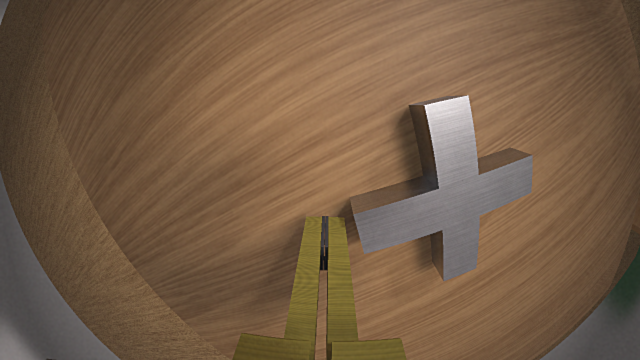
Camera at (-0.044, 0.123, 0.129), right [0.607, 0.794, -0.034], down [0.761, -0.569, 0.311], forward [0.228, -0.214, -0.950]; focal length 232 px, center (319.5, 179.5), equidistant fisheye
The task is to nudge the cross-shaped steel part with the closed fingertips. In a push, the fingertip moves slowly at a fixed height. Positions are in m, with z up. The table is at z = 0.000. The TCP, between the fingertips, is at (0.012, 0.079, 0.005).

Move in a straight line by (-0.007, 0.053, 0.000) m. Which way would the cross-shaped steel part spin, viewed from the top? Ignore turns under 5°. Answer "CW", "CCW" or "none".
CW

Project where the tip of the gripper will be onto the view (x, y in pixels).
(393, 168)

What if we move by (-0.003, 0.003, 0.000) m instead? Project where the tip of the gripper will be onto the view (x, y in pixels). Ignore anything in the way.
(326, 220)
